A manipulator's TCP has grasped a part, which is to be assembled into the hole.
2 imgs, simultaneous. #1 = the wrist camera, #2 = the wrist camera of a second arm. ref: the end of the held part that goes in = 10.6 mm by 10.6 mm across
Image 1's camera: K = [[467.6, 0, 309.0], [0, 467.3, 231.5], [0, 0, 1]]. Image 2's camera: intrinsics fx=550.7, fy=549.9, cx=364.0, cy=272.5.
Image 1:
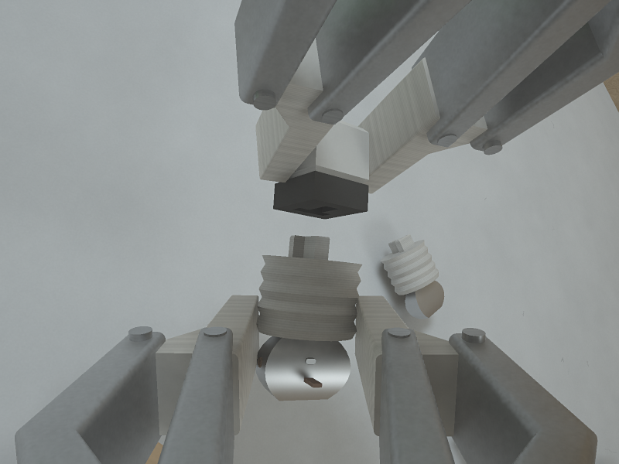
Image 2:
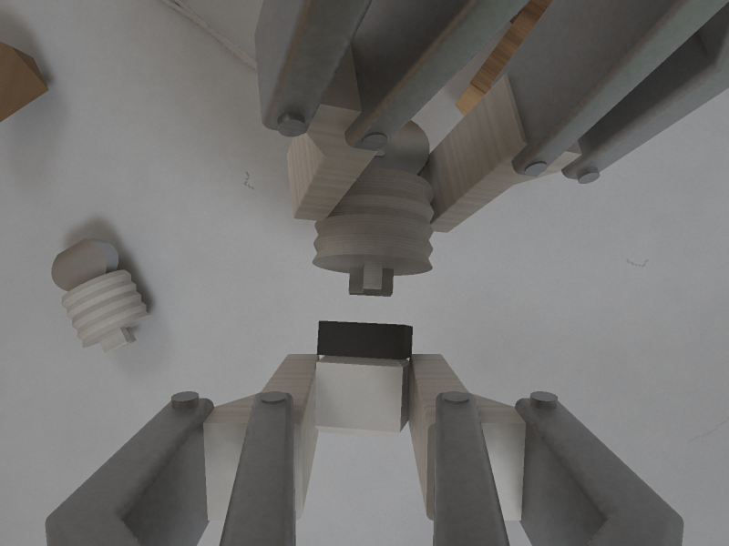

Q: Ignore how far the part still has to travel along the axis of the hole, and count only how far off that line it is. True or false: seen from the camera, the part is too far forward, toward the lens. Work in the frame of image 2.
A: False
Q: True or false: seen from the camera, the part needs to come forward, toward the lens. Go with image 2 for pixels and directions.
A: True
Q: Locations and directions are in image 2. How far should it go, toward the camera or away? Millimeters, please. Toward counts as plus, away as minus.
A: +1.6 mm
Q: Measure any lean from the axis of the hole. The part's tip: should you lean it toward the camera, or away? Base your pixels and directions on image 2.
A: away
